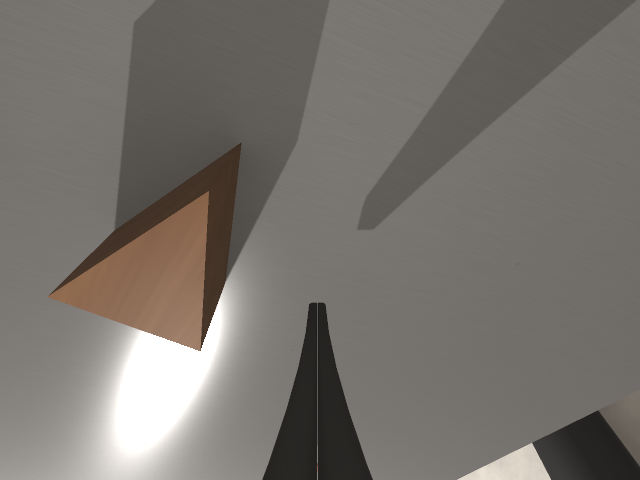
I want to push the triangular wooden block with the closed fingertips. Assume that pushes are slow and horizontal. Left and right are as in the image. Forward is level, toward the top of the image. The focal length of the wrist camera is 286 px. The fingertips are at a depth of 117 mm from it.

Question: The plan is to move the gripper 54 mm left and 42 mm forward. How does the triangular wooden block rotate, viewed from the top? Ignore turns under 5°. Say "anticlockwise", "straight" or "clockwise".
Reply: anticlockwise
